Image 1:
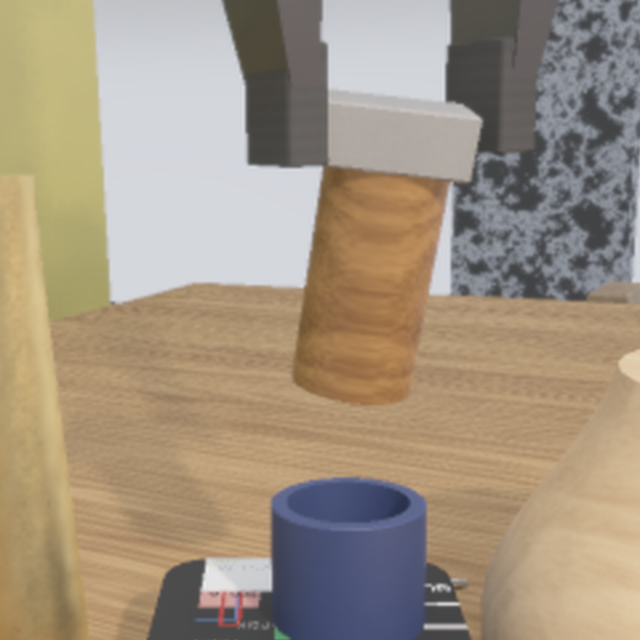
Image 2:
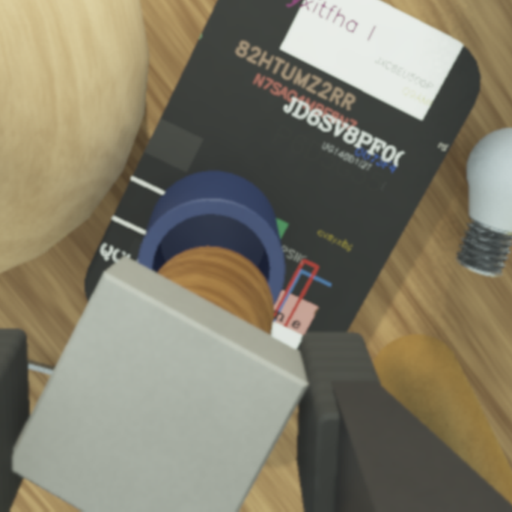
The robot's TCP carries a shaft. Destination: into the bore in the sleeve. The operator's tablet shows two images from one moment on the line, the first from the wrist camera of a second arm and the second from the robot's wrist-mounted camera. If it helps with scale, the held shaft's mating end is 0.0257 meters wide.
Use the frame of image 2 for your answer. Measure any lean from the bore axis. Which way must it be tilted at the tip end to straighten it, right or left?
left
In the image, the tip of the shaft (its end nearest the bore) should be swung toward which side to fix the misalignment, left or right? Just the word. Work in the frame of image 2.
left
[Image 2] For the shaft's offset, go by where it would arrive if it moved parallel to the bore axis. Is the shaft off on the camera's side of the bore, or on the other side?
the camera's side
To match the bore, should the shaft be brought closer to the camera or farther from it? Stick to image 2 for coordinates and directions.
Farther
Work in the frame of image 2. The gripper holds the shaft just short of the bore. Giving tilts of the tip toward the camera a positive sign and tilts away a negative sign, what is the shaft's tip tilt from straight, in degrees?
-8°
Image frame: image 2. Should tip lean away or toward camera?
toward
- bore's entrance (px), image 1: (347, 501)
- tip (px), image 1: (350, 383)
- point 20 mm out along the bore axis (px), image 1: (347, 415)
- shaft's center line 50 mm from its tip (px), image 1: (390, 150)
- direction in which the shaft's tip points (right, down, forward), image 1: [-0.10, 0.92, 0.37]
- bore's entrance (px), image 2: (211, 270)
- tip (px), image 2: (209, 310)
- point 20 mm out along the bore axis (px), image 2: (209, 303)
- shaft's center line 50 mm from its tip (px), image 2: (165, 400)
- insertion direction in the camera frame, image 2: [0.00, -0.20, 0.98]
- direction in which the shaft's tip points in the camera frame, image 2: [0.10, -0.05, 0.99]
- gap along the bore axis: 27.7 mm
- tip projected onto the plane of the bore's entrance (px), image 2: (212, 263)
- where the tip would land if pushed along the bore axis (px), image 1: (350, 504)
